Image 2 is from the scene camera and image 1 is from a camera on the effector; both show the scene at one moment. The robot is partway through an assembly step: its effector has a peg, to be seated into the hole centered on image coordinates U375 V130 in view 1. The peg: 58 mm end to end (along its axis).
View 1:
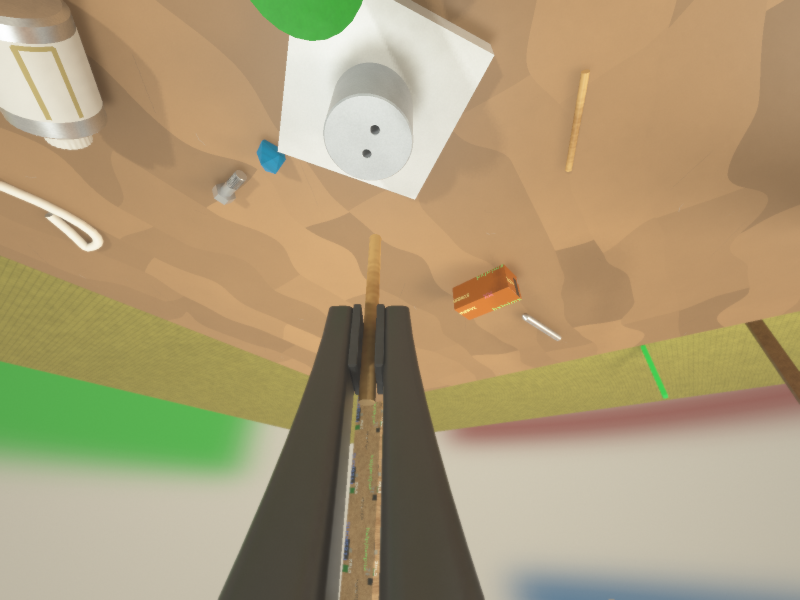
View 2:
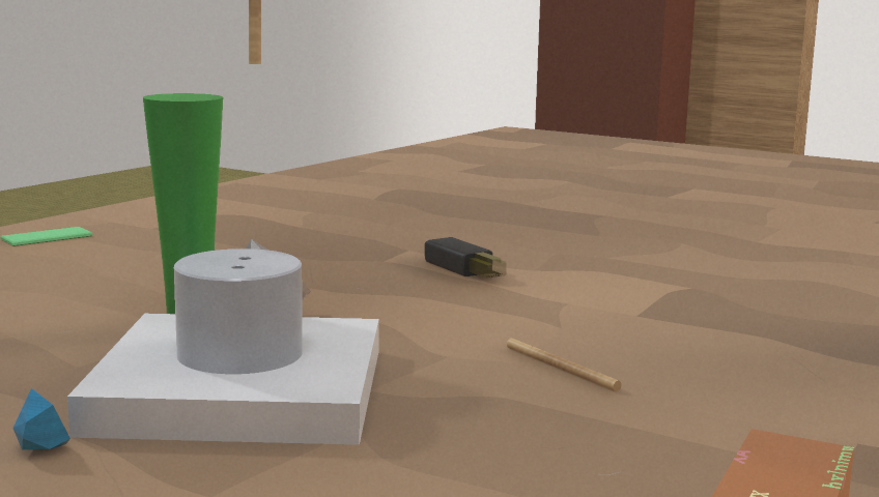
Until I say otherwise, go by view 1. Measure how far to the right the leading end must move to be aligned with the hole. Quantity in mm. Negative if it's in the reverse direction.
-4
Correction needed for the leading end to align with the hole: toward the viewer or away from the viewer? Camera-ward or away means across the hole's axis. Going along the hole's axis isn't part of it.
toward
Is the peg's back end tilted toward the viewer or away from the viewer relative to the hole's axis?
toward
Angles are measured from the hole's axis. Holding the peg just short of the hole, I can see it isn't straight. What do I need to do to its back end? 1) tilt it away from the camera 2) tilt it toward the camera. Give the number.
1
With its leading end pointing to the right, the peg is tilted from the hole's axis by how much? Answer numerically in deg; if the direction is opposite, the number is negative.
-1.1
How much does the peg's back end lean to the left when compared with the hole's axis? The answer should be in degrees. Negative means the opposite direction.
-1.1
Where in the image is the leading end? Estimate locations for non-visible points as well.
[375, 238]
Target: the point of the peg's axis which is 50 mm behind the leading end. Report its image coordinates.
[368, 370]
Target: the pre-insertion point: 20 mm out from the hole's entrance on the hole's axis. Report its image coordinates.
[372, 155]
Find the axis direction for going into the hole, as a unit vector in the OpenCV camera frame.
[0.02, -0.82, 0.57]
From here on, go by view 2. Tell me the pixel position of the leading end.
[255, 64]
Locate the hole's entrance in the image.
[244, 258]
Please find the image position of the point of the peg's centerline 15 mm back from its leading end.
[254, 17]
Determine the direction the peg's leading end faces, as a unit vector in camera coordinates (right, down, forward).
[-0.02, 0.99, 0.15]
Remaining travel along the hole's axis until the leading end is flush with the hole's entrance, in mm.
66 mm
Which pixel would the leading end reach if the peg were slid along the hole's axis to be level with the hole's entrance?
[258, 259]
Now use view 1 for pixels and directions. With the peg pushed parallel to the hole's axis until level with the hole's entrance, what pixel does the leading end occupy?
[384, 136]
